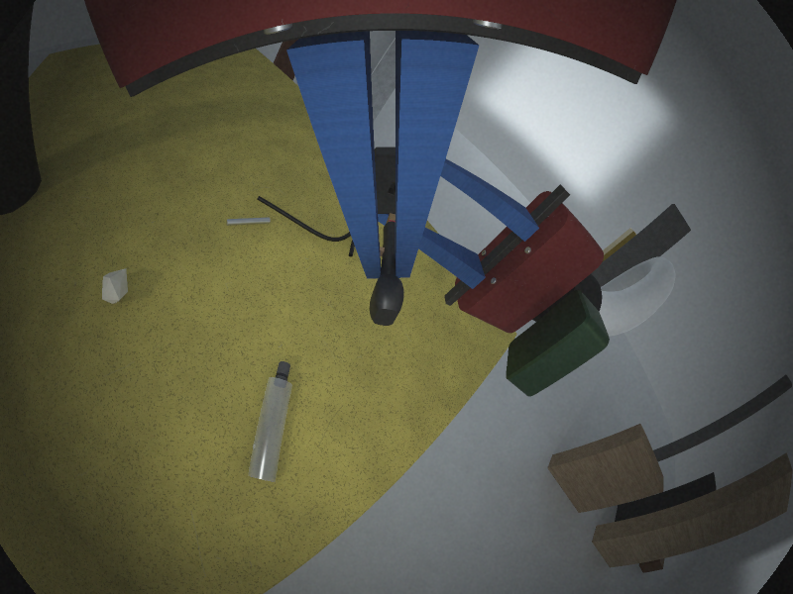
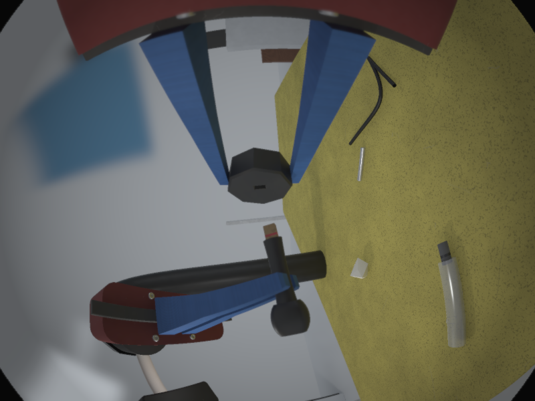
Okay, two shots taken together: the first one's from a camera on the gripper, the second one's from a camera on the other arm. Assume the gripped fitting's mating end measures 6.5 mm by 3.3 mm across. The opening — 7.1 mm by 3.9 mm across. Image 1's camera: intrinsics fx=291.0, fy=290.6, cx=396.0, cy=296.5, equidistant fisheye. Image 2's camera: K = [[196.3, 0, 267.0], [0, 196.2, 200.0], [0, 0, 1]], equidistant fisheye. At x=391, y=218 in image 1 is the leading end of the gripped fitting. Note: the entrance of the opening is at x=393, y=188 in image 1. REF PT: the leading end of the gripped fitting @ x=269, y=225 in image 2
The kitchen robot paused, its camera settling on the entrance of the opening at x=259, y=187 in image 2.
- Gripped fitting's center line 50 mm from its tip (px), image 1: x=386, y=301
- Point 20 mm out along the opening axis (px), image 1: x=394, y=205
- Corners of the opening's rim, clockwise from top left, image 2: x=253, y=186, x=265, y=185, x=266, y=188, x=254, y=189
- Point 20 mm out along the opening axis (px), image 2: x=260, y=218
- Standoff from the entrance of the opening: 24.7 mm
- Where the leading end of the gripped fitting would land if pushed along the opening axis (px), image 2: x=267, y=186
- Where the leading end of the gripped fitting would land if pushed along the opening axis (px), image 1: x=389, y=195
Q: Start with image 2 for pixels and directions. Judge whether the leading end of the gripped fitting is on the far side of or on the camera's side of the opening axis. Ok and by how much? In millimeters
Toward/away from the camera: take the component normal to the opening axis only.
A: Camera's side, 0.7 mm
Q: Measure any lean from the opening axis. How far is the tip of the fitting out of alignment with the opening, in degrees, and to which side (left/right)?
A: 10 degrees, left
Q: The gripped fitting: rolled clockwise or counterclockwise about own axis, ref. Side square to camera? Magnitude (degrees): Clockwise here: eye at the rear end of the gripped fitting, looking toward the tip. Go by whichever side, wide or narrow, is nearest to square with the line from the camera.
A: Can't tell exactly from this view: probably between 4° clockwise and 35° counterclockwise. A closer look or another angle would help.
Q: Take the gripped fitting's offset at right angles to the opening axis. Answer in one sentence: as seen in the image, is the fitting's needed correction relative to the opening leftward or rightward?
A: Its needed correction is leftward.
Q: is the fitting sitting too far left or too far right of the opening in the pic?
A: too far right
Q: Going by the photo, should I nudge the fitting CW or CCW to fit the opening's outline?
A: Nudge it 9° CW.
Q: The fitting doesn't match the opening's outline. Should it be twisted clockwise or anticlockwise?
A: clockwise
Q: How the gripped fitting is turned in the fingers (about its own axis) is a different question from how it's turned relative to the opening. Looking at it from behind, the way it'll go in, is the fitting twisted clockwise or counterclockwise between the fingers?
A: clockwise
